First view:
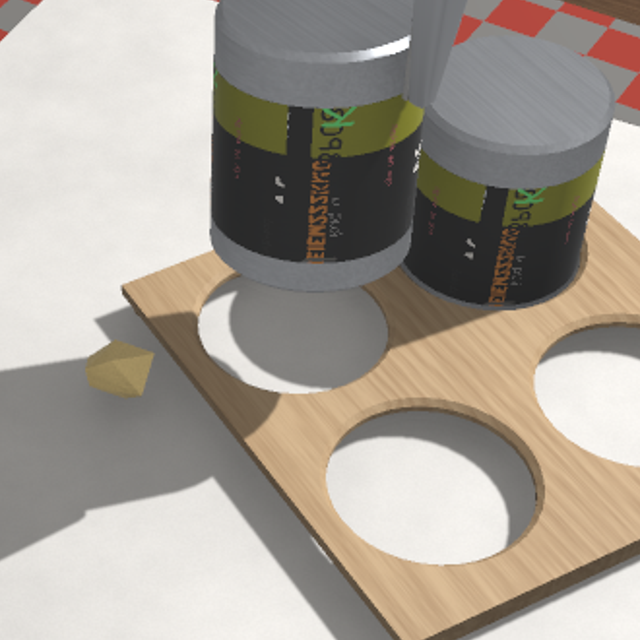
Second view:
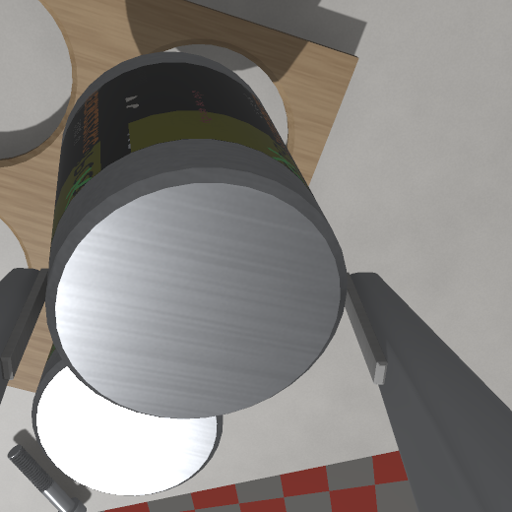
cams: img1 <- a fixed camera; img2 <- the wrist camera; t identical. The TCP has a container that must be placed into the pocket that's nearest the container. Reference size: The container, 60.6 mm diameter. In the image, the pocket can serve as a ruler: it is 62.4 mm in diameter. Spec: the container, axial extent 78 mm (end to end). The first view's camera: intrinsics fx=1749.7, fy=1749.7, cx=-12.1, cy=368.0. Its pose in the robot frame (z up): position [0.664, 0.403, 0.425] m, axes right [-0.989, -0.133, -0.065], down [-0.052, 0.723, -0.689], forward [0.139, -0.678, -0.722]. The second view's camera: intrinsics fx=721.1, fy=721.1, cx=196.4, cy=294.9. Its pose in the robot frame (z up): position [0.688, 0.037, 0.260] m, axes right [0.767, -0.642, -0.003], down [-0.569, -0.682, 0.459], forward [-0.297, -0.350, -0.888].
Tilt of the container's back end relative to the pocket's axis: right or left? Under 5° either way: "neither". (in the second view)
Right

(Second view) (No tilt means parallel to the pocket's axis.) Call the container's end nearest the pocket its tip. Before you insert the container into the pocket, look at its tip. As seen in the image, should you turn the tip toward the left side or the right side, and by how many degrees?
The right side, 7 degrees

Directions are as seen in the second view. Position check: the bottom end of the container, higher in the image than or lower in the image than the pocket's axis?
Higher

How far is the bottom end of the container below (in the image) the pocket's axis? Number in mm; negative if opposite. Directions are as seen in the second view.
-7.1

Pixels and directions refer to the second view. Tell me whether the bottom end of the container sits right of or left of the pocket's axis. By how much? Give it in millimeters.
Left, 8.9 mm

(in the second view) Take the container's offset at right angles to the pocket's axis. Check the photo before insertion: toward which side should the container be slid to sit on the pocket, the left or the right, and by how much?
The right, 8.9 mm

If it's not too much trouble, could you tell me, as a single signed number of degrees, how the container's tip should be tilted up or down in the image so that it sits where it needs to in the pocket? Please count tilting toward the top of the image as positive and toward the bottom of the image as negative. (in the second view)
-7°

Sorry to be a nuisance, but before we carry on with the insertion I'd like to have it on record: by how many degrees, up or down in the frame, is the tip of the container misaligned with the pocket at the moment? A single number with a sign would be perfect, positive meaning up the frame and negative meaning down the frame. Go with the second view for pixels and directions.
+7°
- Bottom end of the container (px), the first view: (309, 240)
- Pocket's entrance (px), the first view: (293, 320)
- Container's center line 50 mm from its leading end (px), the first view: (318, 95)
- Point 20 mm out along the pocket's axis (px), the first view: (296, 276)
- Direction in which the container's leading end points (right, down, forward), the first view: [0.06, 0.80, 0.60]
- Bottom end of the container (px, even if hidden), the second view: (168, 157)
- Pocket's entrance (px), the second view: (199, 139)
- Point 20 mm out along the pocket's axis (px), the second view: (199, 155)
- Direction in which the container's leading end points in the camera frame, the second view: [-0.11, -0.56, 0.82]
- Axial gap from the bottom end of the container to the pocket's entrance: 45.8 mm
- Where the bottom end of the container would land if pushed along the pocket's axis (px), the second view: (173, 118)
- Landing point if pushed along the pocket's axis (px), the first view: (299, 344)

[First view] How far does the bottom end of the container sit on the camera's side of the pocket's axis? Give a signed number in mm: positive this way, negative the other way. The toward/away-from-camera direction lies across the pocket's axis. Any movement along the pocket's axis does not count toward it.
+11.1

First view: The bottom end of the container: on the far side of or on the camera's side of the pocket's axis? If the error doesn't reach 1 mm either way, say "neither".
Camera's side
